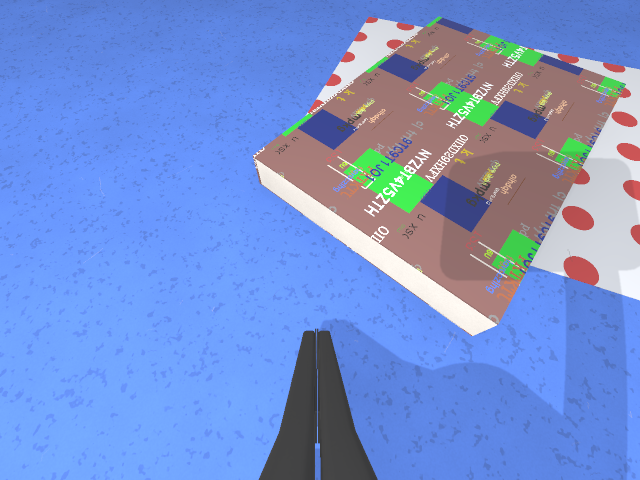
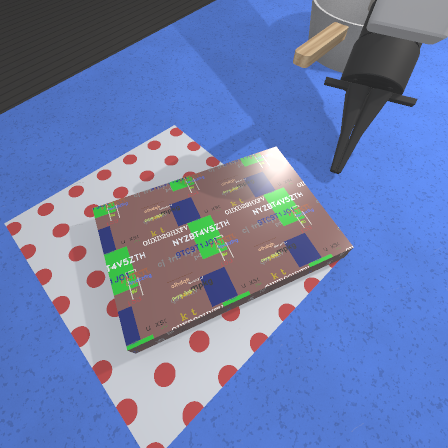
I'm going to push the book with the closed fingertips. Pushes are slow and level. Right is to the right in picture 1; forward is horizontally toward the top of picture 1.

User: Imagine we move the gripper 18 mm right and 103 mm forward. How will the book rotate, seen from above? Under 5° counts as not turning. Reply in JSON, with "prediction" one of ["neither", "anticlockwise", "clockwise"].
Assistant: {"prediction": "clockwise"}

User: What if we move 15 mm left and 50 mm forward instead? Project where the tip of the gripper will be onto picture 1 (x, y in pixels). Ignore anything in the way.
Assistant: [287, 238]

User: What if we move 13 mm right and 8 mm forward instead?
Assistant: [347, 323]

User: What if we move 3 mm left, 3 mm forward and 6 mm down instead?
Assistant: [310, 336]

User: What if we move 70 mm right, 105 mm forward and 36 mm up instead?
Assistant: [459, 106]
